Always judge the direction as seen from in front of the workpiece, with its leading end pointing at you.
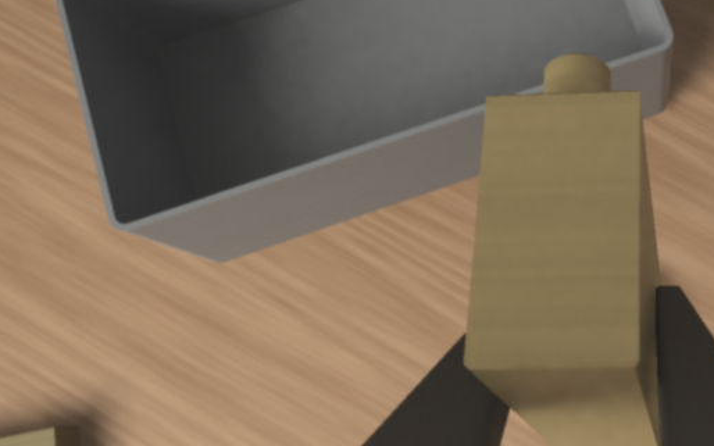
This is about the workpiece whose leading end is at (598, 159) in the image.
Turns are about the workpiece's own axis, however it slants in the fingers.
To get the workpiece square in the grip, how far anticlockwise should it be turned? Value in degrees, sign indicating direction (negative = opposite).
4
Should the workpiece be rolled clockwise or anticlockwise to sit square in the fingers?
Anticlockwise
